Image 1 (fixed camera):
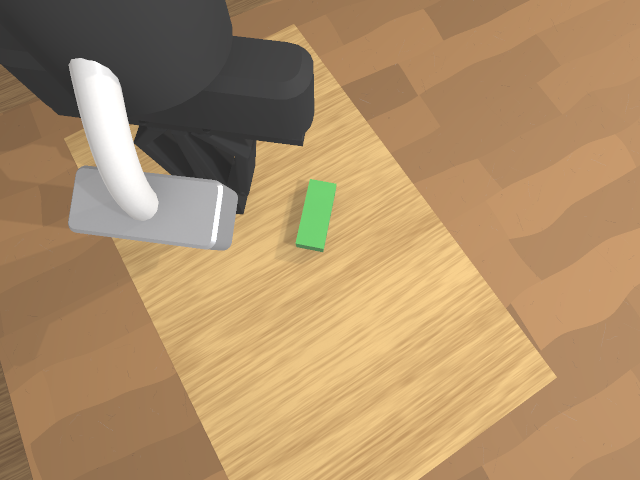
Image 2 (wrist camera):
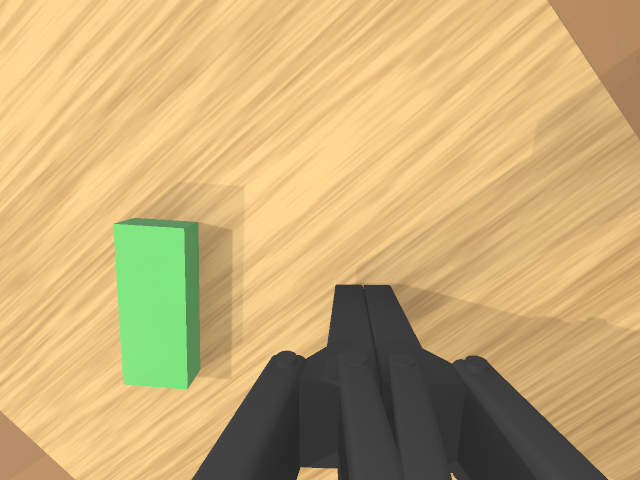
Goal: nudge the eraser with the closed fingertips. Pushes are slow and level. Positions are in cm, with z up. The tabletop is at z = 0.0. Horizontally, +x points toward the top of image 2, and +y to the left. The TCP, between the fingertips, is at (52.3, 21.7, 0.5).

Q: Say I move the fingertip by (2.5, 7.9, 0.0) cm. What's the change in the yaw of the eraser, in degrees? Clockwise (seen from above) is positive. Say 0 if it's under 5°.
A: -45
